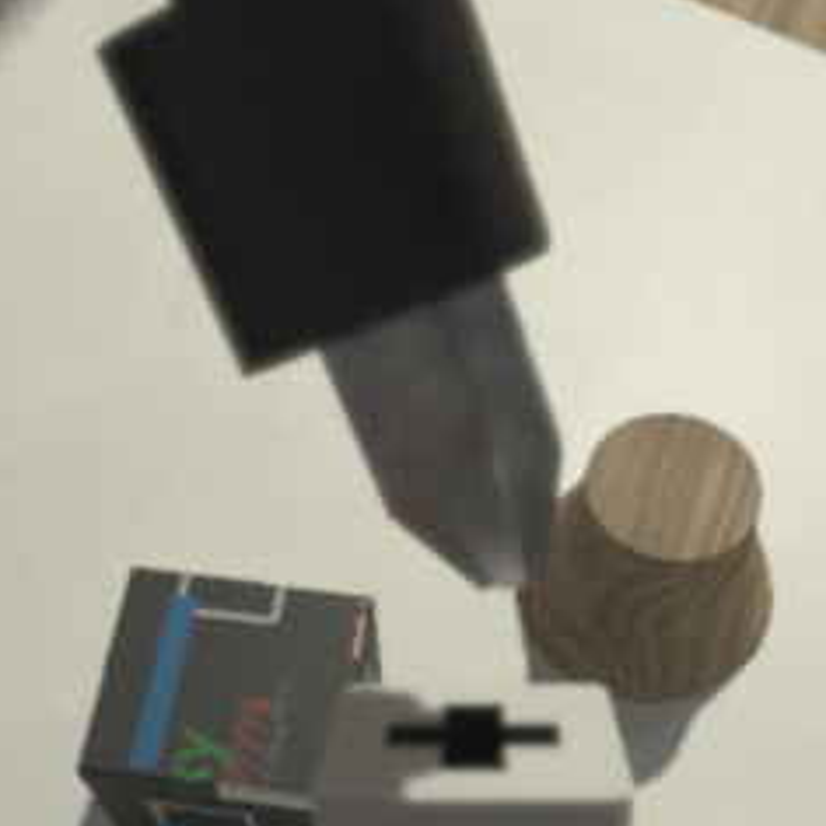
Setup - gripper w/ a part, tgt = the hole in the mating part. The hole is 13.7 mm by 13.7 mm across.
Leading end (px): (515,576)
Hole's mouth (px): (473,735)
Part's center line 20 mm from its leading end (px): (412,312)
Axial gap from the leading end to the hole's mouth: 12.8 mm
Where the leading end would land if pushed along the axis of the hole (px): (512,734)
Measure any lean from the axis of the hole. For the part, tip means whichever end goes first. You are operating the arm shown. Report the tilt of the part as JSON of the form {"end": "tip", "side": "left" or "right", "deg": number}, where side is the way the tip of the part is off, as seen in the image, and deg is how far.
{"end": "tip", "side": "right", "deg": 21}
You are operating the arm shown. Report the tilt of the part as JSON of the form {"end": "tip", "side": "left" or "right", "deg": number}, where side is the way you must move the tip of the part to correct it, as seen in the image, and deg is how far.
{"end": "tip", "side": "left", "deg": 21}
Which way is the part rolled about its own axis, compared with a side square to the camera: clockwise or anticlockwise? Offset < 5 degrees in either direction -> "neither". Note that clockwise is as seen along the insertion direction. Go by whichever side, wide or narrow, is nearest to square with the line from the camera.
Clockwise
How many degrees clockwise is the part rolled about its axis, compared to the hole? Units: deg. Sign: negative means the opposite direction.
+4
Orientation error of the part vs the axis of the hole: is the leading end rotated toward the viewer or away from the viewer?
Away
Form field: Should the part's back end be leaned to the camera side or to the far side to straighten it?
The back end should be leaned 2° to the far side.
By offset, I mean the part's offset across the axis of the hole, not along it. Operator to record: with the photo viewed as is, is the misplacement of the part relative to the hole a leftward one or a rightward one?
Rightward
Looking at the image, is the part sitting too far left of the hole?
No
